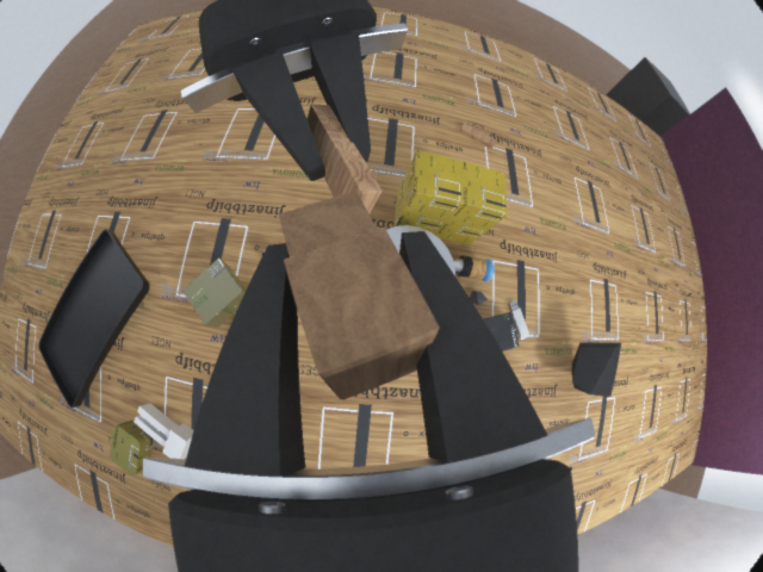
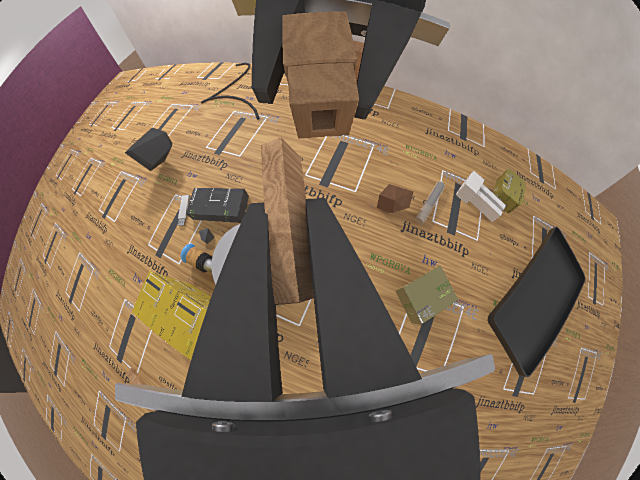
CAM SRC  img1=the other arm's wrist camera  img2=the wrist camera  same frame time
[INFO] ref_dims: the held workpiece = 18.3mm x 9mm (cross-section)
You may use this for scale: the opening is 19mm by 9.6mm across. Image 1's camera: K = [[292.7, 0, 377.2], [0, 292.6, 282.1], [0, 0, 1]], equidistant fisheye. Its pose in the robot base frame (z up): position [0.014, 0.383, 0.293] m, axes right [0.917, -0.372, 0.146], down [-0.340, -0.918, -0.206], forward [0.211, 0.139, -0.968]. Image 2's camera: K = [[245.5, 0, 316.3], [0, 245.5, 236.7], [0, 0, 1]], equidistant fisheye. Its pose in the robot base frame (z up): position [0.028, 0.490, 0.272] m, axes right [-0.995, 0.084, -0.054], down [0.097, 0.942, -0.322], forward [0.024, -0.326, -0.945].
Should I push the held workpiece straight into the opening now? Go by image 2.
No. Swing the held workpiece's rear end 3° left and 11° away from the camera, pivoting on its tip. Turn it 18° clockwise, as seen from its rear end. Shift the held workpiece 17.9 mm right and 3.5 mm towards the camera. Then push it straight in.
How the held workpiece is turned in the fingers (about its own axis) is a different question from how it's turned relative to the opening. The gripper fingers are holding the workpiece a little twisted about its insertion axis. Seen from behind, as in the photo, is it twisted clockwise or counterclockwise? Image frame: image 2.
Counterclockwise
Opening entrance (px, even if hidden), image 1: (324, 236)
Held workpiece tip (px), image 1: (364, 208)
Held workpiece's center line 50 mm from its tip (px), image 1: (321, 130)
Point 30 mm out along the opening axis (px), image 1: (305, 184)
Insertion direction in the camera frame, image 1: [0.38, 0.80, -0.47]
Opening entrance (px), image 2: (324, 122)
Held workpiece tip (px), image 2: (281, 150)
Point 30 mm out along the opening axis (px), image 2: (330, 193)
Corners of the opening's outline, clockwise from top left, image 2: (311, 112), (337, 110), (334, 130), (313, 131)
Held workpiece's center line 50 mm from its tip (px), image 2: (295, 275)
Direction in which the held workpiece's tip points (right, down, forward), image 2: [-0.13, -0.98, 0.17]
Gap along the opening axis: 10.0 mm
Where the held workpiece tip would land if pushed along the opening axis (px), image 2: (280, 128)
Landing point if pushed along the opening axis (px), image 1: (374, 226)
